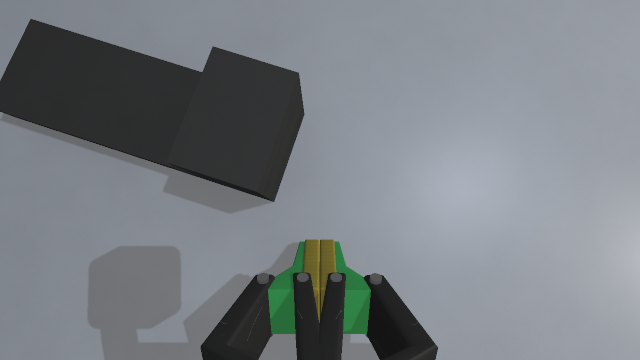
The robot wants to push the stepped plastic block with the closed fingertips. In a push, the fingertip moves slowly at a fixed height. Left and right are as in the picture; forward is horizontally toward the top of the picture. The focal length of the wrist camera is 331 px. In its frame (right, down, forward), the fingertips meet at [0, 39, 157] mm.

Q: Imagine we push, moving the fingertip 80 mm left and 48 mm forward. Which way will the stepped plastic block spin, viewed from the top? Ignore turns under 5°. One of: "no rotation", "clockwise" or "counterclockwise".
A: no rotation
